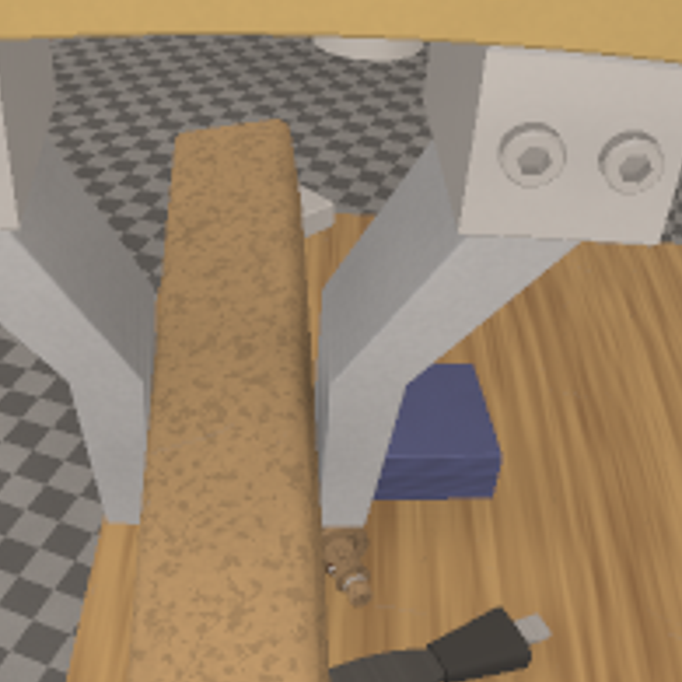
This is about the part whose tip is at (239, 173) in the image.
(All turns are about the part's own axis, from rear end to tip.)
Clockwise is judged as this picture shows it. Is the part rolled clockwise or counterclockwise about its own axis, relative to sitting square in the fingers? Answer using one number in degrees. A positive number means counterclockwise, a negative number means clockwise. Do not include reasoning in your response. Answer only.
10
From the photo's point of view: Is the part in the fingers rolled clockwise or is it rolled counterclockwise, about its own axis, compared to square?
counterclockwise
